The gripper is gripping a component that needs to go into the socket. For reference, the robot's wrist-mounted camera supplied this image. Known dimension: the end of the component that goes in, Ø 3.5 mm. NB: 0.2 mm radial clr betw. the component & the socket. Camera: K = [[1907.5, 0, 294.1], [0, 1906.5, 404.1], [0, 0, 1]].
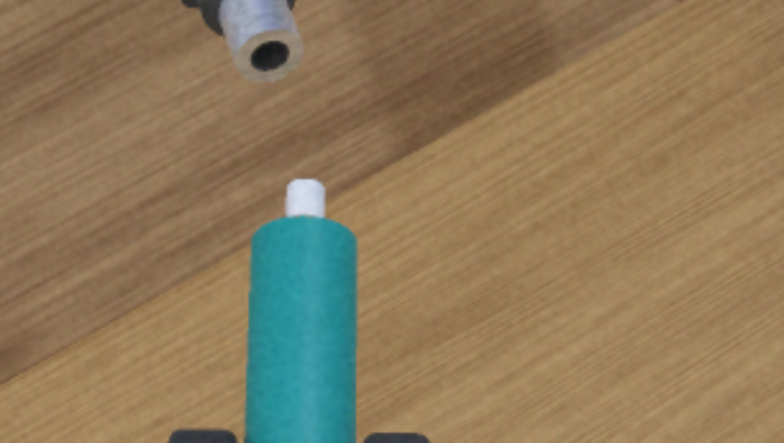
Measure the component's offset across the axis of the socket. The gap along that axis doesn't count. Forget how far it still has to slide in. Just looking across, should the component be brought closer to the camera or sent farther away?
farther away
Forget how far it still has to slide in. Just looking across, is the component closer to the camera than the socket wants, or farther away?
closer
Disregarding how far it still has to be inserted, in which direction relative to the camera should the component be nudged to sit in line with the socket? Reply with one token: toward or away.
away
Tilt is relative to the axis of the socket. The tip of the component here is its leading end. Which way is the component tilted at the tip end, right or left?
Right
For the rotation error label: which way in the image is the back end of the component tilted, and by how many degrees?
Left, 18°
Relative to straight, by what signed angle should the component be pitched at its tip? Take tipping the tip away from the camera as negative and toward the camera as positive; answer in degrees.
-6°
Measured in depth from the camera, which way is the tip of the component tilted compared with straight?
Toward the camera
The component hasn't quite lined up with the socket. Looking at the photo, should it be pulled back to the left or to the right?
It should be pulled back to the right.
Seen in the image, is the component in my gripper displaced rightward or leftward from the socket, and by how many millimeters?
Leftward, 1.2 mm
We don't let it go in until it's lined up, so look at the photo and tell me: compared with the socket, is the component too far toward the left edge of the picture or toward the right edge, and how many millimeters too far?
Toward the left edge, 1.2 mm
